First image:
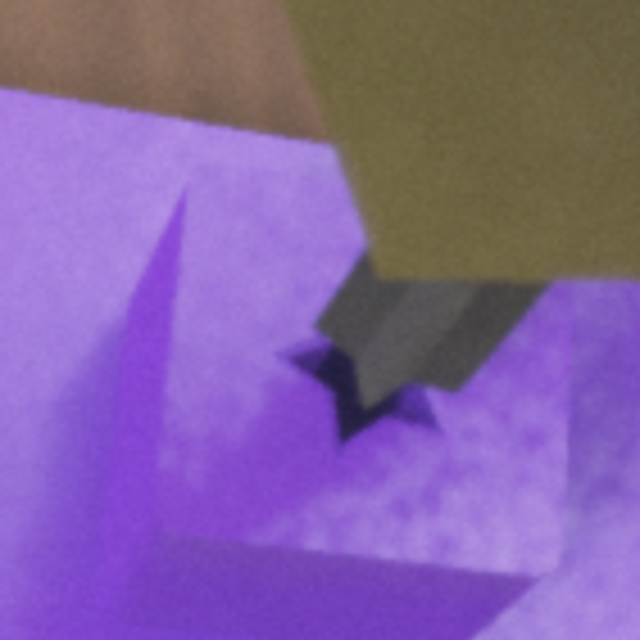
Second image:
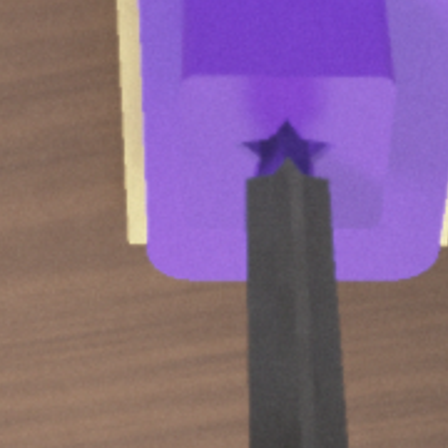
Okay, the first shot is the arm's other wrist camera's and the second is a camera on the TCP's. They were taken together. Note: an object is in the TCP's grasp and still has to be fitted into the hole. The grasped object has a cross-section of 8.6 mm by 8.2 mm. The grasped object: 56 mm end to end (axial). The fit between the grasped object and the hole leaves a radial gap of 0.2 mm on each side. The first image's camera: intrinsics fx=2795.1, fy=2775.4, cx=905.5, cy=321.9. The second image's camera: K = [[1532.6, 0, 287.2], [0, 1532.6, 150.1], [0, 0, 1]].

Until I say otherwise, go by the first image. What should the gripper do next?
It's lined up and straight, so push it straight in.
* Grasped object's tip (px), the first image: (394, 339)
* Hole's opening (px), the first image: (376, 368)
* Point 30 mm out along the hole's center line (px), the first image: (534, 158)
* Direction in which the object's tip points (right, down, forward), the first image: [-0.40, 0.34, 0.85]
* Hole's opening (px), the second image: (285, 156)
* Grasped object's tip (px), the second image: (286, 188)
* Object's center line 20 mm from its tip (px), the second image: (293, 341)
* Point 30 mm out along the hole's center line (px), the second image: (295, 388)
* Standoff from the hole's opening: 5 mm
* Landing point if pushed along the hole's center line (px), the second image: (285, 155)
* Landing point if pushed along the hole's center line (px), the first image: (373, 368)
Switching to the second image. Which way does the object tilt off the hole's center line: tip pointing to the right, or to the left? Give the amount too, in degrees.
0°
